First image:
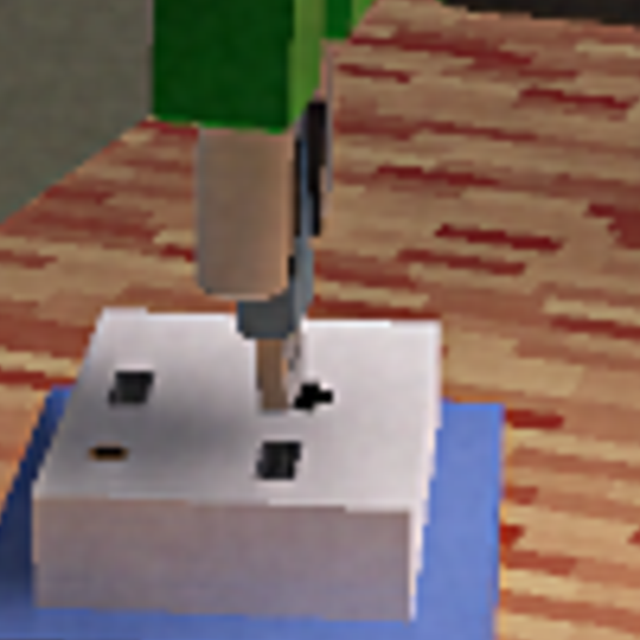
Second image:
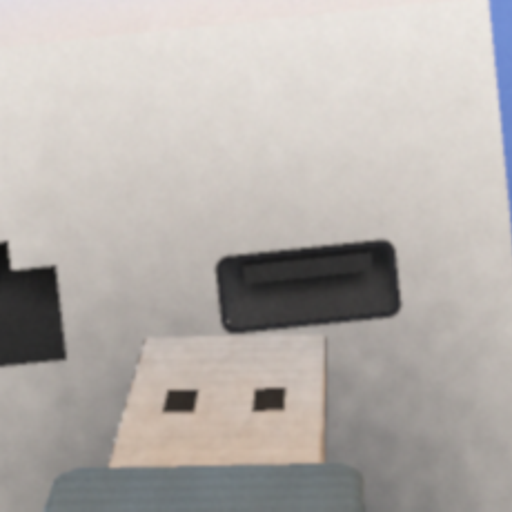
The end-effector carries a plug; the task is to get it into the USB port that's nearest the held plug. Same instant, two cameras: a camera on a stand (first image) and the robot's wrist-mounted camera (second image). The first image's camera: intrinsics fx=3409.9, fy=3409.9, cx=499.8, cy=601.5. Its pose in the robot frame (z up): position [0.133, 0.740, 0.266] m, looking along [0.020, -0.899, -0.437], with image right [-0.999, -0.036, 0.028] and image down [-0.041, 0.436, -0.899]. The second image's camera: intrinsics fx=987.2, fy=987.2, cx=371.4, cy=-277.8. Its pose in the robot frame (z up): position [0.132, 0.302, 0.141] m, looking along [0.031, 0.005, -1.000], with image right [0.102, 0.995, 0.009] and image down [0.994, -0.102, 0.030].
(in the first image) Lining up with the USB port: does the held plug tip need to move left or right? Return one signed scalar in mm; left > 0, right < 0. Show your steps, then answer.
Tip at (282, 396), USB port at (278, 460)
Gap along the axis ≈ 8.1 mm
Pushed straight in, it lands at (282, 448)
Its miss has a component of 3.8 px right
Scale that way ≈ 6.97 px/mm
Offset = 3.8 / 6.97 = 0.5 mm
Answer: 0.5
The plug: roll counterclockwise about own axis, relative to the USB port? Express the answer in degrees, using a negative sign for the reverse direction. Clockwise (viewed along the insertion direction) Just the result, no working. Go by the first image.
-6
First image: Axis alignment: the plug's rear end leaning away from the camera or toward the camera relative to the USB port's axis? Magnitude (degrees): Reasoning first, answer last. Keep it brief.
If it were straight, the plug would be seen about 67° from end-on
It's seen about 67° from end-on
Its rear end leans 67 - 67 = 0°
Answer: 0°
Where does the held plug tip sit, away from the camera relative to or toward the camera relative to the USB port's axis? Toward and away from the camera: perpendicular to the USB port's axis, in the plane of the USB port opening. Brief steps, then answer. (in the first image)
The first image: tip at (282, 396), USB port at (278, 460)
The second image: tip at (236, 365), USB port at (308, 286)
Let g be the gap along the axis, d the offset away from the first image's camera, and s the offset to the right in the first image
s ≈ 0.5 mm
In the first image it looks 9.2 mm out along the axis: 0.92 g + 0.4 d = 9.2
In the second image it looks -4.3 mm across the axis (right is positive): -0.96 d - 0.28 s = -4.3
Solving: g = 8.1 mm, d = 4.3 mm
Answer: away
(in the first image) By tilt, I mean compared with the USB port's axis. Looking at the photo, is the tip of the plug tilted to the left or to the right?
To the right.
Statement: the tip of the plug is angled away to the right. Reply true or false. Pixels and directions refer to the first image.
true
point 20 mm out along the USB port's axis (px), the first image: (278, 329)
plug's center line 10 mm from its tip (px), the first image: (278, 331)
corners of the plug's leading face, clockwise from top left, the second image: (143, 334), (327, 331), (327, 395), (145, 399)
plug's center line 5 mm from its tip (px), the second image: (226, 426)
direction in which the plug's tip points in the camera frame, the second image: [-0.02, -0.09, 1.00]
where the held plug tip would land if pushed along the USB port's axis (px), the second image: (250, 290)
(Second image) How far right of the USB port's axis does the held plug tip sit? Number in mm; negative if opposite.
-4.2
